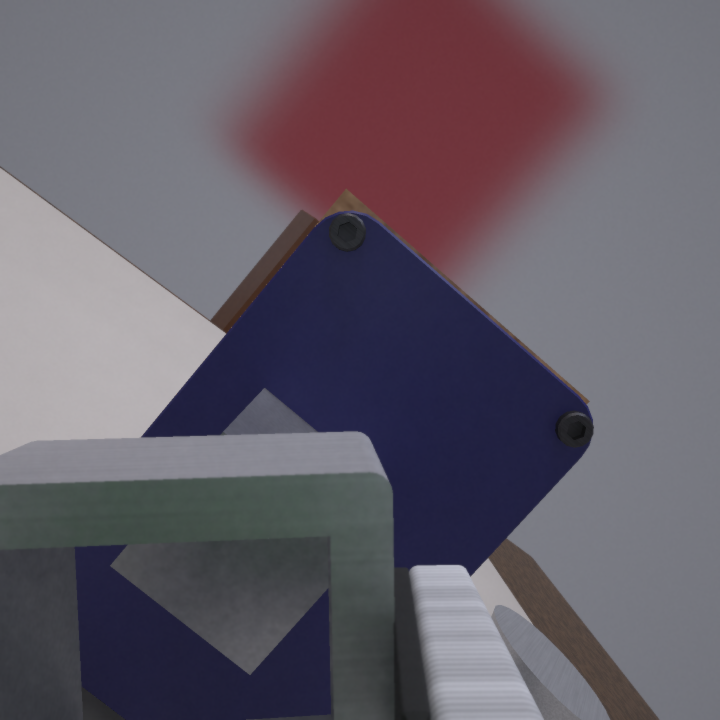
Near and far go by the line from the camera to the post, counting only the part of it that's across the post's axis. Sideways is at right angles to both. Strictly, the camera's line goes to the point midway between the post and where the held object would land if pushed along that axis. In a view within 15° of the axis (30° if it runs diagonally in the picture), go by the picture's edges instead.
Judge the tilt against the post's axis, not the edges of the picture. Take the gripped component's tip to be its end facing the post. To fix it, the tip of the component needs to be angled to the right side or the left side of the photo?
It needs to be angled to the right side.
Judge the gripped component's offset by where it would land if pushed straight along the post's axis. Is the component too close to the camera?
Yes.
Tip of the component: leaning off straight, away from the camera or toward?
Away
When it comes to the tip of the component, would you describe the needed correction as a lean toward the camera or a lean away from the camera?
Toward
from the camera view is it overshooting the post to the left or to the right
to the left
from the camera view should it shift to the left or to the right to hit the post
to the right
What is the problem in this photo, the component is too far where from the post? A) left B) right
A
